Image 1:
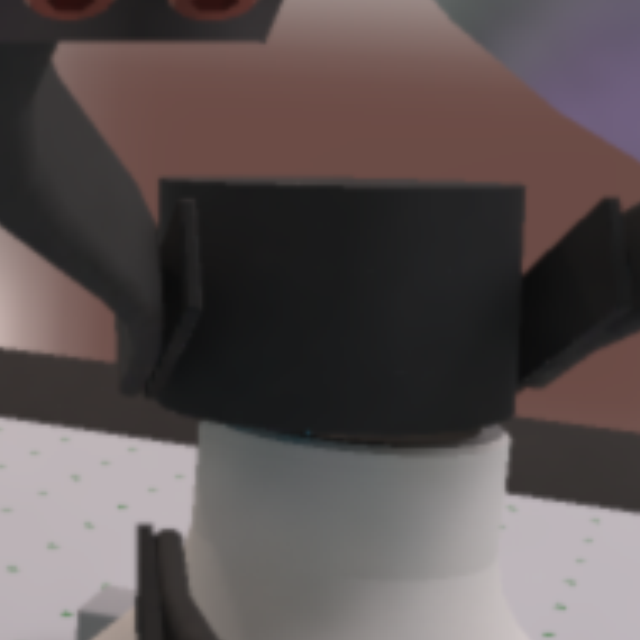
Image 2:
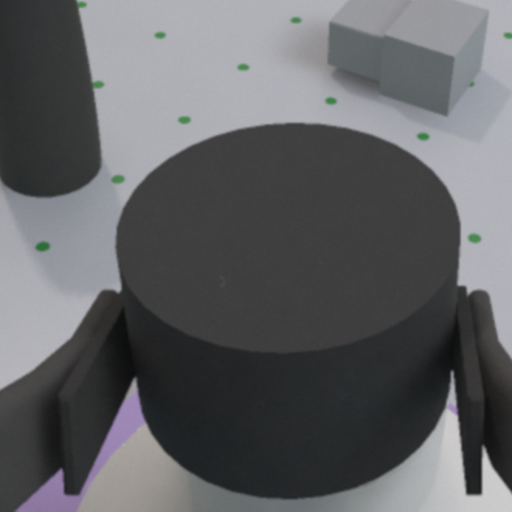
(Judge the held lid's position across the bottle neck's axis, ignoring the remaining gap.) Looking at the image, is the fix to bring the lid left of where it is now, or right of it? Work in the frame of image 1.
The fix is to bring it right.
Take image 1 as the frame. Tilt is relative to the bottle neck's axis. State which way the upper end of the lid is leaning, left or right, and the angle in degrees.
Left, 3.3 degrees
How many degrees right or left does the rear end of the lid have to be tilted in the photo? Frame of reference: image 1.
3.3° right.
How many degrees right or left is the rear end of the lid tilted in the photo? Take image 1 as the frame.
3.3° left.
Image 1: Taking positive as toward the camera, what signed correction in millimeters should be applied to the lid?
-1 mm
